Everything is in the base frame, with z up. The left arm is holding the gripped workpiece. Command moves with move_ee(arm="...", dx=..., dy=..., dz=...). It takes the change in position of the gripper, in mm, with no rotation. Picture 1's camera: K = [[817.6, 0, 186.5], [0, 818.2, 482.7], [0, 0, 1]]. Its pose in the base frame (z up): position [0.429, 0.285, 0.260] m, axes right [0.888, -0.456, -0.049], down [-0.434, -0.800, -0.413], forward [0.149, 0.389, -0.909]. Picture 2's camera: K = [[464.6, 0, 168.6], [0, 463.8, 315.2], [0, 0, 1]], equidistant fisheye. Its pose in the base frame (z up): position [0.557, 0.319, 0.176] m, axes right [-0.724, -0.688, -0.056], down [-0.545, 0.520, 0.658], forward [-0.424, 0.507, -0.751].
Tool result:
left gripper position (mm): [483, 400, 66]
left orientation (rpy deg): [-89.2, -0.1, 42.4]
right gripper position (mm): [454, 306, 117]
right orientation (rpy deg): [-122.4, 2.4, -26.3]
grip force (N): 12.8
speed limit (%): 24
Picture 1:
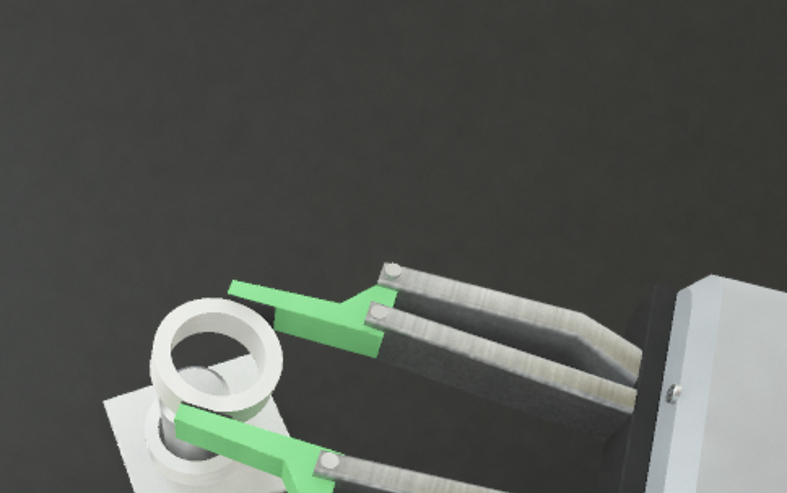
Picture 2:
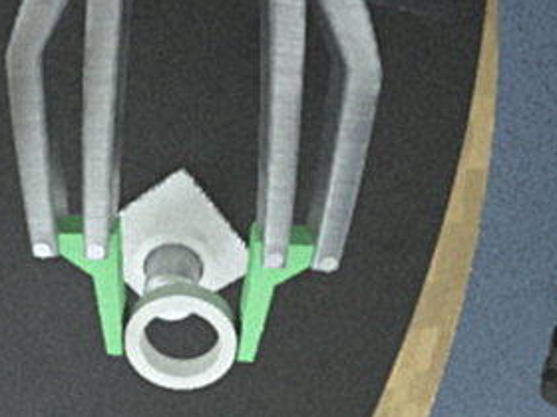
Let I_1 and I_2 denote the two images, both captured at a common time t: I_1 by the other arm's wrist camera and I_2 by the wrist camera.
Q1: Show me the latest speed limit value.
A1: 24%
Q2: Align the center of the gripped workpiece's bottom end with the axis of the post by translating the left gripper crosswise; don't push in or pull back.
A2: move_ee(arm="left", dx=-2, dy=10, dz=0)
